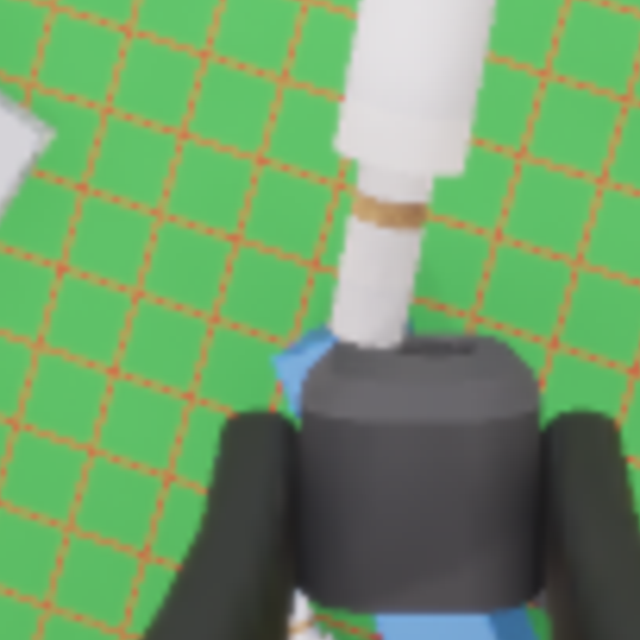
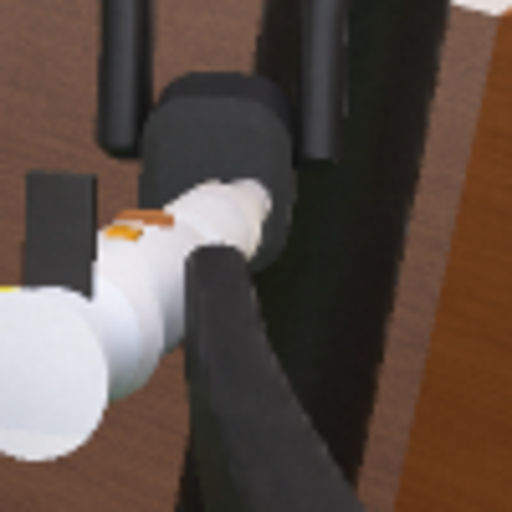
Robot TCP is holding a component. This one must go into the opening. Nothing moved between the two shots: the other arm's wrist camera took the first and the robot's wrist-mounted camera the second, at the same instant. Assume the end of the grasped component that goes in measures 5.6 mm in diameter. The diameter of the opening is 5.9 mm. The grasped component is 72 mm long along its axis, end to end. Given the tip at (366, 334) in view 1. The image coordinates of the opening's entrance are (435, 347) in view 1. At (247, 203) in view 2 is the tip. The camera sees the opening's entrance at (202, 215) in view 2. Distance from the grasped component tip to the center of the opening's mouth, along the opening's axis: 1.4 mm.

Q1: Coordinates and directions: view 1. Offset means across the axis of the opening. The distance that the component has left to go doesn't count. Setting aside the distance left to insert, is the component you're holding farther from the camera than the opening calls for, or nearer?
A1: Nearer

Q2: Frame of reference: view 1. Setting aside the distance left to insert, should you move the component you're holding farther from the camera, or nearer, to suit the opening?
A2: Farther

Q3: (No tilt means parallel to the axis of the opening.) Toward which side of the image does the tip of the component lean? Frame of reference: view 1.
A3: Left

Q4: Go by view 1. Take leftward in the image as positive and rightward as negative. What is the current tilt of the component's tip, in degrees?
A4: 10.6°

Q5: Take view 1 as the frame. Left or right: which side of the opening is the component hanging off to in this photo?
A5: left

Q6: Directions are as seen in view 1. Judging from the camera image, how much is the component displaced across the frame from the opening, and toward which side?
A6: 5.3 mm toward the left

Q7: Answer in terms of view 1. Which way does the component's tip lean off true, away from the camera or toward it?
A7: Away

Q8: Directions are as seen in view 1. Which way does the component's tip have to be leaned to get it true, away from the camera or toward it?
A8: Toward
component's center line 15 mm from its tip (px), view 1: (402, 141)
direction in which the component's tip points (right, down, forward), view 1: [-0.18, 0.97, 0.13]
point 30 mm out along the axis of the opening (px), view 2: (177, 302)
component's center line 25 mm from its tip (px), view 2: (188, 248)
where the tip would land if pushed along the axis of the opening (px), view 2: (248, 199)
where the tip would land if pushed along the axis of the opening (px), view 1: (366, 354)
